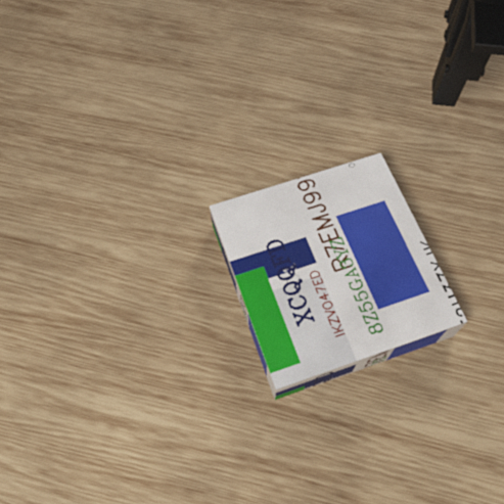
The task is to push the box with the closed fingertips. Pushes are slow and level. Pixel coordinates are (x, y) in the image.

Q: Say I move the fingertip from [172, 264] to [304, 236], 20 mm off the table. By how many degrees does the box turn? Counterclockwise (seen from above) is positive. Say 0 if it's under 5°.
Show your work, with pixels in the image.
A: In the image, it goes mostly right.
The center of mass is at [330, 270].
The push's line passes above the center of mass.
Pushing right, above the center of mass, turns it clockwise.
Answer: -24
